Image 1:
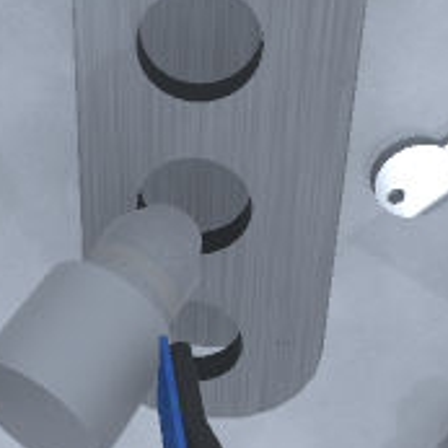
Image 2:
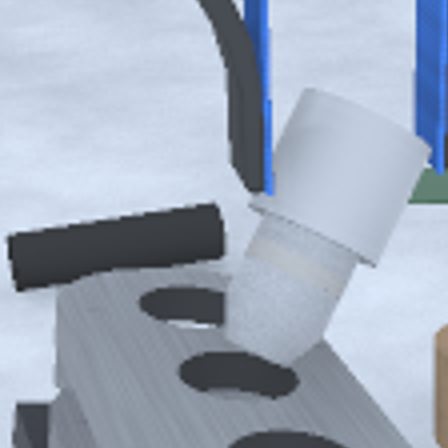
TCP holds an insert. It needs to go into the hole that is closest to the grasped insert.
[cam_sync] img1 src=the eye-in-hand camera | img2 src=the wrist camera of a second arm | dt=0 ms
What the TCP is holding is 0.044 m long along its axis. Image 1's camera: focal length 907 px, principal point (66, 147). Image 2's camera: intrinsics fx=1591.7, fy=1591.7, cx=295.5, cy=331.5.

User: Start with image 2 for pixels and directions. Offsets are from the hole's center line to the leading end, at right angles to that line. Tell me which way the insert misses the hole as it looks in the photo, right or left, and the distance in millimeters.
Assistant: Right, 2 millimeters

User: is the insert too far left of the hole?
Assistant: no

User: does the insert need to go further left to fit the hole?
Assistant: yes

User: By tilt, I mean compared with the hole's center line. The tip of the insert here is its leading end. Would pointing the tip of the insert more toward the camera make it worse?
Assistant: Yes

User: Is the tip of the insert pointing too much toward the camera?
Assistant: Yes

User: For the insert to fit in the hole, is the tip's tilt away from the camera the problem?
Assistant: No

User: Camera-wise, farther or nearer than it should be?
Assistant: Farther

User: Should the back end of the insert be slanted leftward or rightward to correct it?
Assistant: It should be slanted leftward.

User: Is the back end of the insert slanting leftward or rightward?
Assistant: It slants rightward.

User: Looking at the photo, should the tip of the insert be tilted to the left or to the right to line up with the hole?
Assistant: To the right.
